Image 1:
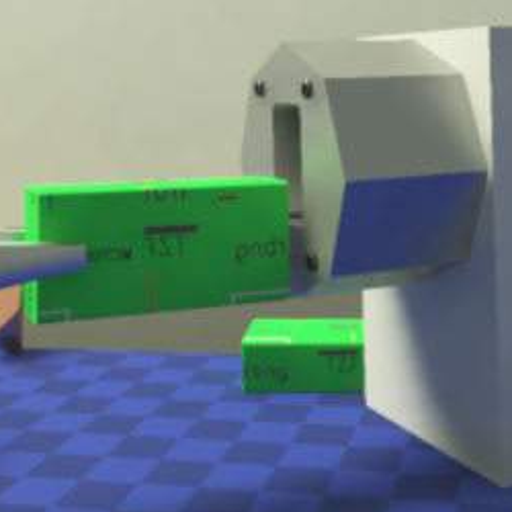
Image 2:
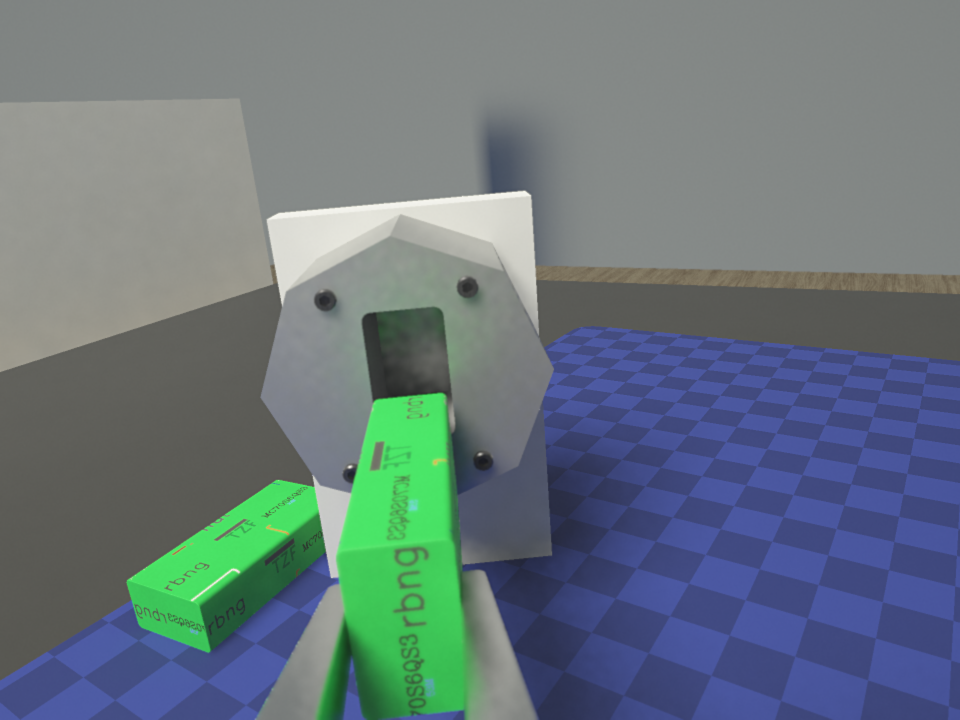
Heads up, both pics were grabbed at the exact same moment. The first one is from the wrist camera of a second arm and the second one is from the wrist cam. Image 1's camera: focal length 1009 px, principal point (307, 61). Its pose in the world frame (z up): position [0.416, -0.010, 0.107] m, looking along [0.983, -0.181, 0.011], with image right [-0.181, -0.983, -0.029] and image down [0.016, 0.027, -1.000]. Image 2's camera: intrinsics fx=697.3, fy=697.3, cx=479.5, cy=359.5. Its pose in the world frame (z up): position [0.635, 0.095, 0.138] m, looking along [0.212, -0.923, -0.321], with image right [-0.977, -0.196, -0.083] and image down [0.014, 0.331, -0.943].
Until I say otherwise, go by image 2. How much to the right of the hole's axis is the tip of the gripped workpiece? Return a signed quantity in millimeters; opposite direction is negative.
+3.6
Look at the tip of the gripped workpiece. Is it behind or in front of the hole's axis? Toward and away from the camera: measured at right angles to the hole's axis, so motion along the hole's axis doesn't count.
Behind
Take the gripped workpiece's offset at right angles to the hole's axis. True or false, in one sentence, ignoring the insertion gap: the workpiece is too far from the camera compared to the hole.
True, it is too far from the camera.
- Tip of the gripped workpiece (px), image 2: (416, 456)
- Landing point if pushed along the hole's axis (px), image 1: (289, 235)
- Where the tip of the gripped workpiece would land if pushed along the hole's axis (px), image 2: (417, 449)
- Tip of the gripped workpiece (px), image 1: (275, 236)
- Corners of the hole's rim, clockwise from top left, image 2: (360, 313), (442, 305), (456, 434), (378, 442)
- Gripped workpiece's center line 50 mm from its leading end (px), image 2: (409, 577)
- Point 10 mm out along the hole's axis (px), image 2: (407, 391)
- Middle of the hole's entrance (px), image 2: (409, 376)
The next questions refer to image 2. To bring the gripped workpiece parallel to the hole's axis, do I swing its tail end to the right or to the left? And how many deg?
0°
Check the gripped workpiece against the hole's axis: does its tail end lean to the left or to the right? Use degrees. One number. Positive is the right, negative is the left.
0
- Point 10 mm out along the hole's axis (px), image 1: (253, 166)
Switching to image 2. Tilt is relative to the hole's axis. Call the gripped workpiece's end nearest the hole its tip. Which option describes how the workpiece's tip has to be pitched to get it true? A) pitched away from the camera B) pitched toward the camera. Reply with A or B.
B
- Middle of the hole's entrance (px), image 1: (287, 164)
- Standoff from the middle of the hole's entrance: 3.9 mm
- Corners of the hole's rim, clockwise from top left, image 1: (272, 103), (300, 104), (303, 228), (275, 220)
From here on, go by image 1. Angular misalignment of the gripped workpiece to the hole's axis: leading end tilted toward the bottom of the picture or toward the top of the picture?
Down
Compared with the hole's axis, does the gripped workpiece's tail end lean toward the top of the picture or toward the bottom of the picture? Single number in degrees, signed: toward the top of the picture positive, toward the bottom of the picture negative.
+2
